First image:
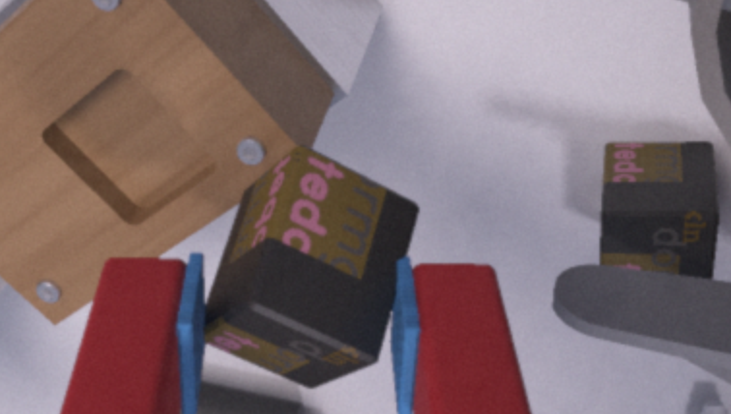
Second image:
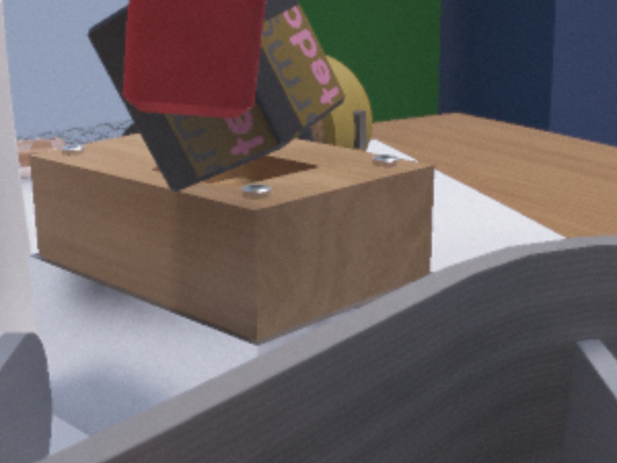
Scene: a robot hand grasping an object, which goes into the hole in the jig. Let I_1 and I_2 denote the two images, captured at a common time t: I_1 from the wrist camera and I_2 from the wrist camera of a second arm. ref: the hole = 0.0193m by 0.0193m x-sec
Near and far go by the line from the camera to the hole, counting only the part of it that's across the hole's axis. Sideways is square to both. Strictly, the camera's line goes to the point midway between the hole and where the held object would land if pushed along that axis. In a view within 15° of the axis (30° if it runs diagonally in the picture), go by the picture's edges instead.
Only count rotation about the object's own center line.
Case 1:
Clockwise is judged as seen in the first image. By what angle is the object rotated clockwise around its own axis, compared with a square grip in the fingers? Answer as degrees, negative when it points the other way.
26
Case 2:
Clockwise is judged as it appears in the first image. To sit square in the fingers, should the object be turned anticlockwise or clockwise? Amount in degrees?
anticlockwise, 26°
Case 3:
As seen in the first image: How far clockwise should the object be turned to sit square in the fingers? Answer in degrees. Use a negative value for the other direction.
-26
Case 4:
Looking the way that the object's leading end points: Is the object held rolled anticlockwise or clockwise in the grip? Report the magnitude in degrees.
clockwise, 26°
